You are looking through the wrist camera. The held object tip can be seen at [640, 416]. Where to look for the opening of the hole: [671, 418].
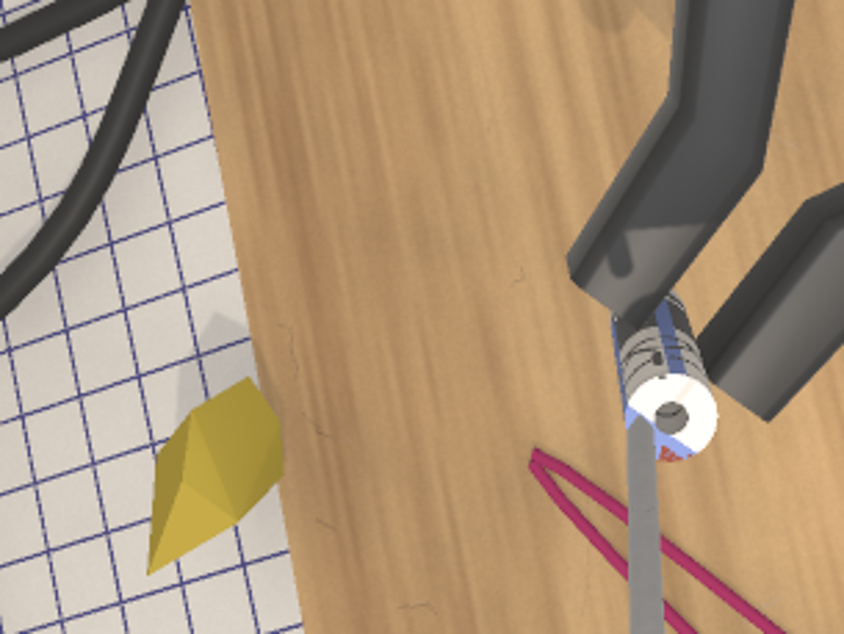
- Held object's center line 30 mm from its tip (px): [646, 599]
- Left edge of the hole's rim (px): [654, 421]
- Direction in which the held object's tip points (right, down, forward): [-0.08, -0.29, 0.95]
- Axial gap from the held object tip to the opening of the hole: 8.6 mm
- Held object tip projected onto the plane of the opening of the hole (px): [634, 382]
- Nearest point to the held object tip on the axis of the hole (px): [679, 453]
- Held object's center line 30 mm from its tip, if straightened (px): [668, 573]

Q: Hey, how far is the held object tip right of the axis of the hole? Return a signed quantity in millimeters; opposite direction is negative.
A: -2.7

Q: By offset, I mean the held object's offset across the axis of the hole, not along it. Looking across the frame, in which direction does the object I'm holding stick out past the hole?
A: To the left.

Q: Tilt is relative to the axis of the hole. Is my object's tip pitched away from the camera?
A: No.

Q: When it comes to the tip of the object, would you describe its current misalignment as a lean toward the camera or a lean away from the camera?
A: Toward

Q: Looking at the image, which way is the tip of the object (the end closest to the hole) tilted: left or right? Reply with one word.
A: right

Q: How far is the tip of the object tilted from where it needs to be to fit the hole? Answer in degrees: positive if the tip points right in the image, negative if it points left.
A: +3.5°

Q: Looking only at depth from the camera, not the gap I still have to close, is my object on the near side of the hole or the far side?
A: It's on the near side.

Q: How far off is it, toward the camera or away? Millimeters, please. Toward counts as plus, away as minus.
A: +4.2 mm
